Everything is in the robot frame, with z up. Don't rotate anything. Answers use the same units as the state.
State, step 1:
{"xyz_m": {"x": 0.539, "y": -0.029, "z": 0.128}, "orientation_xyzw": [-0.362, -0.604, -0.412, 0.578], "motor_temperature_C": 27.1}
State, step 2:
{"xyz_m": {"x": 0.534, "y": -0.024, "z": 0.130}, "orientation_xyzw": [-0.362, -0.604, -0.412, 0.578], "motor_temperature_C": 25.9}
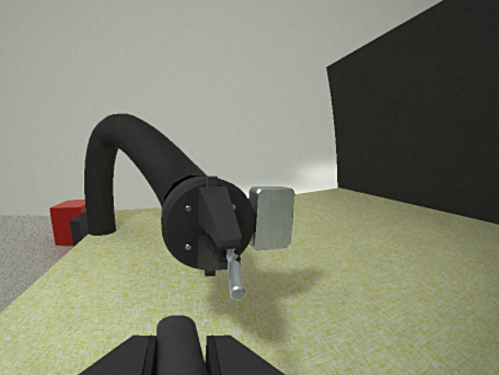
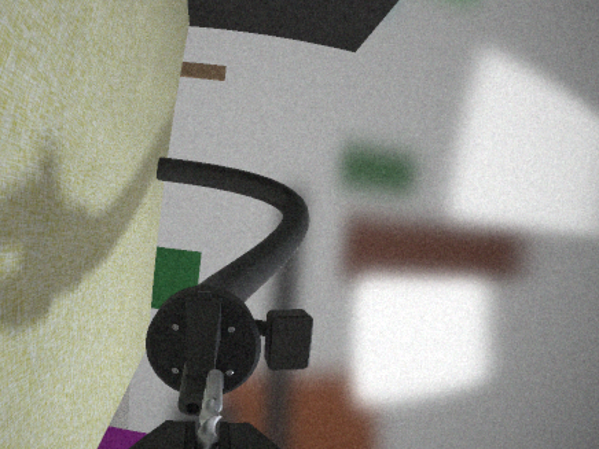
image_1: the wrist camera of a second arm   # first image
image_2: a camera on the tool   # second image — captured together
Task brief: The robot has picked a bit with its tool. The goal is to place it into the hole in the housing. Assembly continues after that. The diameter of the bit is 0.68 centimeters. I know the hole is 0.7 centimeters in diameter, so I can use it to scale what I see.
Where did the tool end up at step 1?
{"x": 0.539, "y": -0.029, "z": 0.128}

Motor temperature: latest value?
25.9 C
